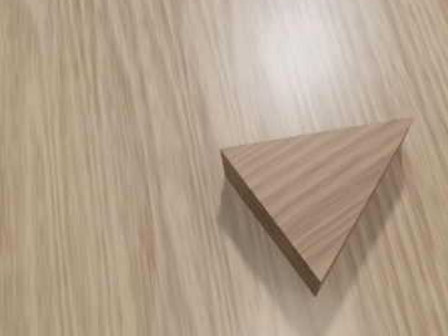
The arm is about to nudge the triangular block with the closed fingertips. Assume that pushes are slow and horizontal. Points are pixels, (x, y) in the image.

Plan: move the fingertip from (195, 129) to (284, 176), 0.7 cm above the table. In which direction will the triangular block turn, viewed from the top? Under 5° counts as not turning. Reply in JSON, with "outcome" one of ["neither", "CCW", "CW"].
{"outcome": "CCW"}
